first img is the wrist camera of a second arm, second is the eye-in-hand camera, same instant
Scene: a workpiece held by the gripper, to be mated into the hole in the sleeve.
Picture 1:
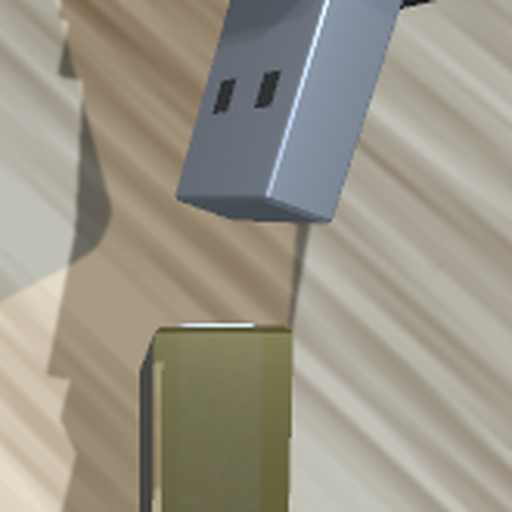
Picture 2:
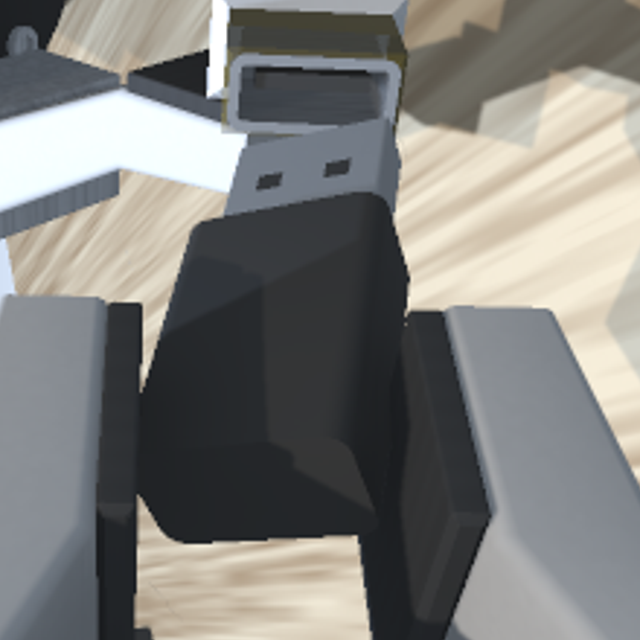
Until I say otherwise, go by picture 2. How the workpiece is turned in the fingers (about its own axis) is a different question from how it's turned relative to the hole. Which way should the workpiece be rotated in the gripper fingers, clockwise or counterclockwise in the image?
Clockwise

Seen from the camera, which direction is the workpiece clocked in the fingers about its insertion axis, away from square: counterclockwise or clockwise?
counterclockwise

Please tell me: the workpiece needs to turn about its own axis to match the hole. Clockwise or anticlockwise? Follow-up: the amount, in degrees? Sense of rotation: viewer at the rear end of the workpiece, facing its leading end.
clockwise, 22°

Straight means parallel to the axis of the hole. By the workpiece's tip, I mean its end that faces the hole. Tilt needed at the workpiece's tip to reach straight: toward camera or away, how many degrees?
Away, 13°

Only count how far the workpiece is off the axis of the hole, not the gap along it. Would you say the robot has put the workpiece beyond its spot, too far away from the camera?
Yes

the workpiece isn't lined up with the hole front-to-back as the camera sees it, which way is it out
back, away from the camera

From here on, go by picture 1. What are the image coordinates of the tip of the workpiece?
(247, 211)

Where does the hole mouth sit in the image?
(209, 345)

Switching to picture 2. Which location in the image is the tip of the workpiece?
(320, 154)

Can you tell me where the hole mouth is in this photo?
(312, 96)

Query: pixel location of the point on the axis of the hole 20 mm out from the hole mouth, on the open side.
(326, 187)

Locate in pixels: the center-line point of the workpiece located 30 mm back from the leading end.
(261, 438)

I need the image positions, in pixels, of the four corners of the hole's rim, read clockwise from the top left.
(241, 64), (390, 71), (382, 127), (237, 120)

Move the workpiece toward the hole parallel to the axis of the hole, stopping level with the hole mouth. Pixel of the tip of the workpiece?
(315, 122)

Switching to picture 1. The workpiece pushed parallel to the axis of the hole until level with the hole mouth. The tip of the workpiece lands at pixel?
(245, 346)
